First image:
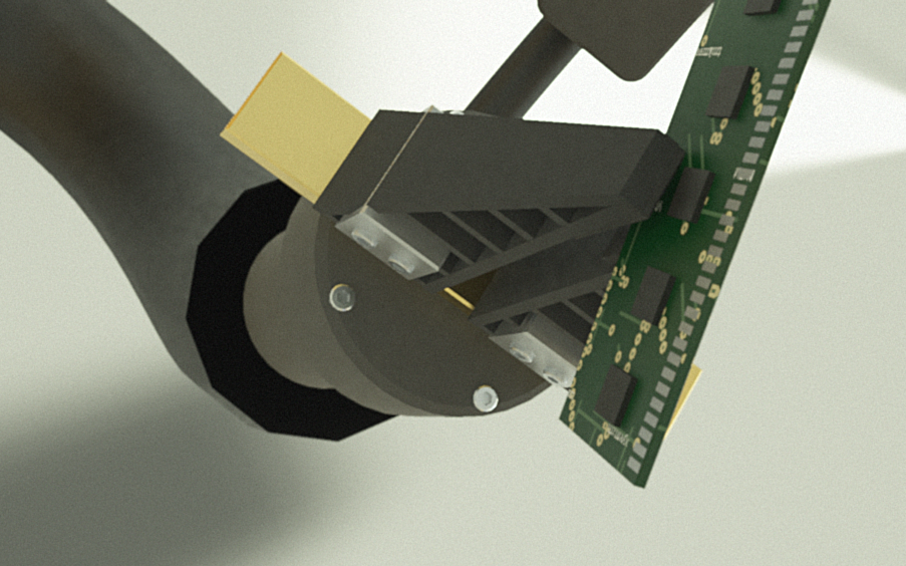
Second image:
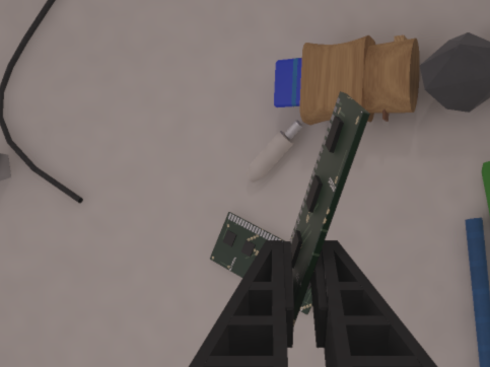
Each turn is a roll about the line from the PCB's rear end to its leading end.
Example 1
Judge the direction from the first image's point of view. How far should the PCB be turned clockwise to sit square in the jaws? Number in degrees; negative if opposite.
17
